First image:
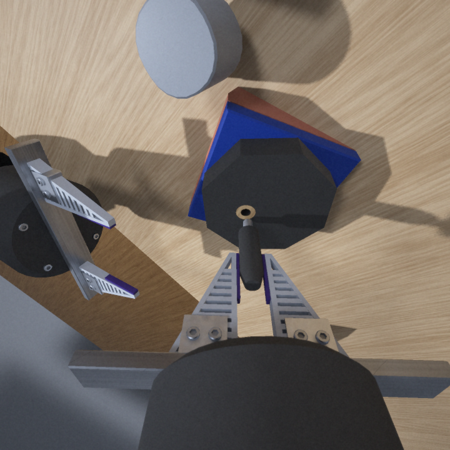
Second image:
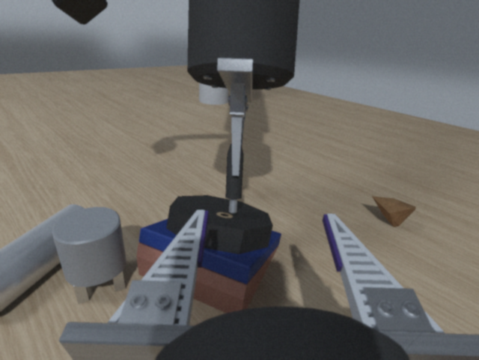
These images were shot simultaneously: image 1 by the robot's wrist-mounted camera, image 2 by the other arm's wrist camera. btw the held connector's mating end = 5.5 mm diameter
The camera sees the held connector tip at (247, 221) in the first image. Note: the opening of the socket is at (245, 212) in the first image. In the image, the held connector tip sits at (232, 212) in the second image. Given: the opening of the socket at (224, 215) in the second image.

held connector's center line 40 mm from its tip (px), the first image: (251, 272)
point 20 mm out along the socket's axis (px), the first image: (246, 238)
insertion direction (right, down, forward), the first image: [0.04, -0.72, 0.69]
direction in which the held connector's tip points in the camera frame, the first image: [0.02, -0.61, 0.79]
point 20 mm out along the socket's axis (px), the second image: (230, 187)
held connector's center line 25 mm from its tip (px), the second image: (234, 177)
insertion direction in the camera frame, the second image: [-0.19, 0.97, 0.17]
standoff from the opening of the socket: 2.3 mm
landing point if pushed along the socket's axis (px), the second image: (232, 216)
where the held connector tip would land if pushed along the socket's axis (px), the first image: (247, 218)
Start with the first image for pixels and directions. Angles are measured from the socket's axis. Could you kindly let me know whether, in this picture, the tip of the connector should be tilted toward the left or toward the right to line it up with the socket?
The tip should be tilted toward the right.
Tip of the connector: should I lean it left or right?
Right.
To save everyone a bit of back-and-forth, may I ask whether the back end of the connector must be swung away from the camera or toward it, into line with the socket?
Away
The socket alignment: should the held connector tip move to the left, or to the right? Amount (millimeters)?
left, 1.0 mm
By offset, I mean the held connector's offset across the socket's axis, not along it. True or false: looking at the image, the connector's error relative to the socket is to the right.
True
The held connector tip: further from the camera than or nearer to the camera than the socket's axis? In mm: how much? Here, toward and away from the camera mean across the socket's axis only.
further, 5.4 mm
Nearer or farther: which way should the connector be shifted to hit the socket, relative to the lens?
Nearer
